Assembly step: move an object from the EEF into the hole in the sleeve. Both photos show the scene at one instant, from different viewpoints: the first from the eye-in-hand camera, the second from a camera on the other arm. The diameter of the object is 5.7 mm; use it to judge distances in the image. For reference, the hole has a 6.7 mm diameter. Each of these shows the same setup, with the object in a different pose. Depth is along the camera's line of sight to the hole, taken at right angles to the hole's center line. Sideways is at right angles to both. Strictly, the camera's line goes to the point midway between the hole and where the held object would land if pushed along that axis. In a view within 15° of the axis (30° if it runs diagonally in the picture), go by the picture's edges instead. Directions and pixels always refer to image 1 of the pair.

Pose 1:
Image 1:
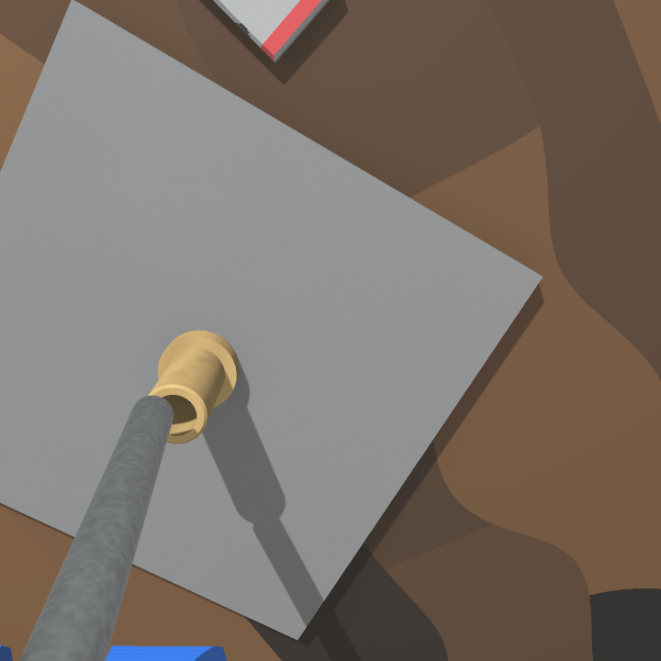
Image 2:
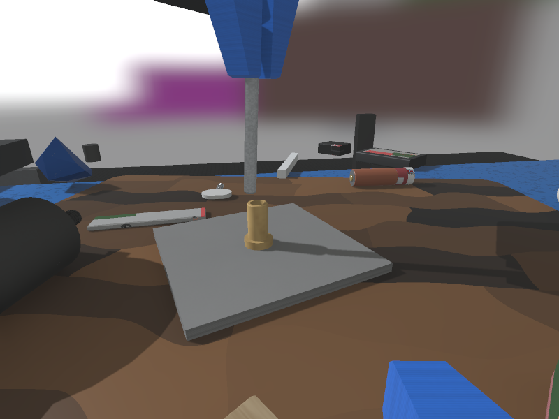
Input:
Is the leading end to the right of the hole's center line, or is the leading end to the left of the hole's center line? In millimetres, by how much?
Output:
Left, 2.8 mm
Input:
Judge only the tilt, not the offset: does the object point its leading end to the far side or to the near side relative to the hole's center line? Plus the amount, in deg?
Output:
Far side, 4°
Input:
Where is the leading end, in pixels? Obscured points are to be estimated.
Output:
[153, 411]

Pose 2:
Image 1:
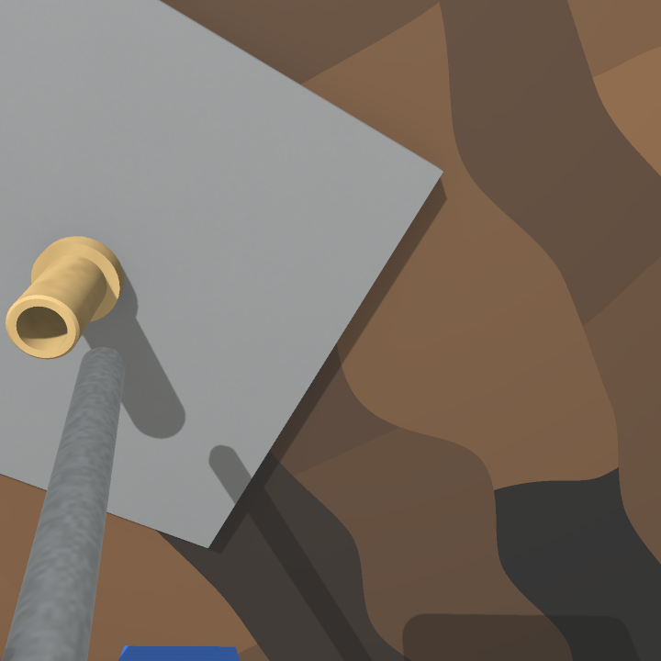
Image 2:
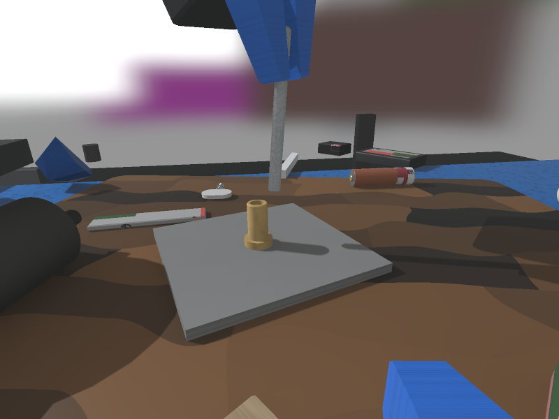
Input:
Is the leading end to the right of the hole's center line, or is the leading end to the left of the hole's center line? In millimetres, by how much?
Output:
Right, 9.1 mm
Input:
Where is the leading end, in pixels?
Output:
[103, 362]

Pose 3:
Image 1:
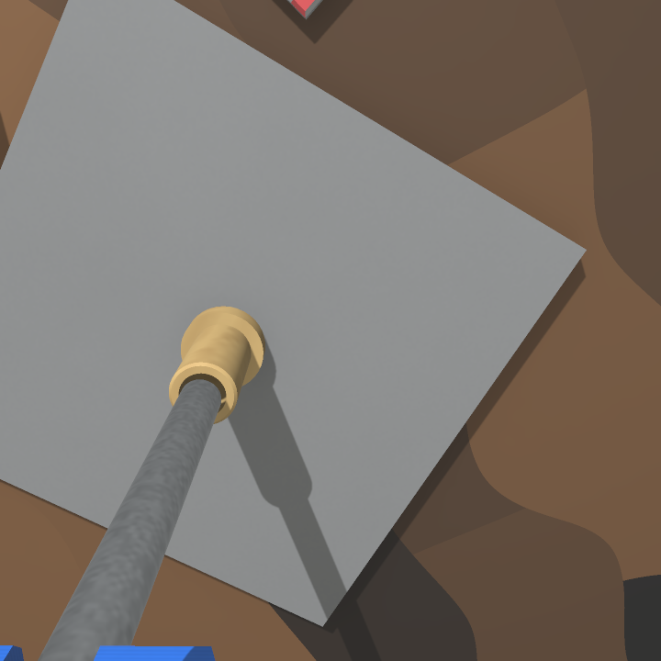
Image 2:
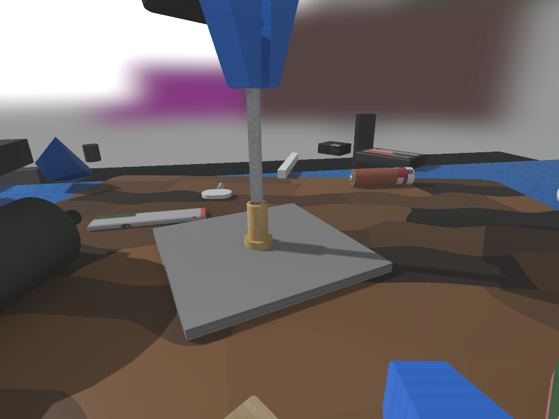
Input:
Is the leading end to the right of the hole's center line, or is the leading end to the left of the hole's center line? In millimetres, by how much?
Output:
0.0 mm
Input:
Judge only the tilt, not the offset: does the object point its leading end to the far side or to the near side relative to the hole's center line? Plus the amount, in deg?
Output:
0°
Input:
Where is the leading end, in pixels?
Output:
[202, 395]

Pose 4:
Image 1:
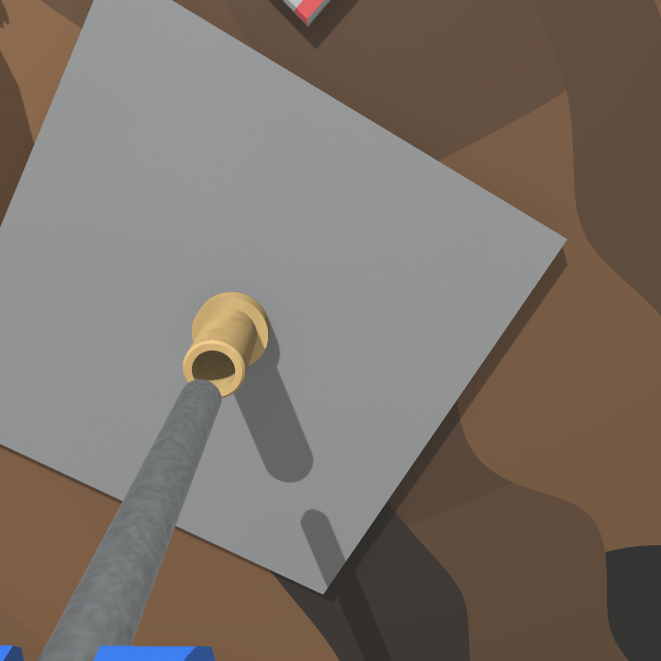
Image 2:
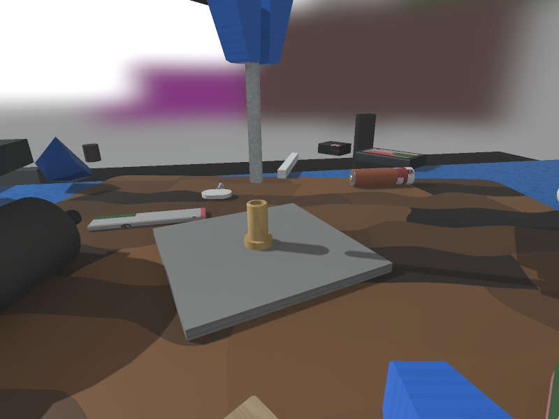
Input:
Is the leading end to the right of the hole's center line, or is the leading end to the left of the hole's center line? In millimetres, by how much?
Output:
0.0 mm
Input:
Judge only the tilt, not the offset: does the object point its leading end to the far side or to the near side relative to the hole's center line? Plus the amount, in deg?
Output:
0°
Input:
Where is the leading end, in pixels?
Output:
[202, 395]
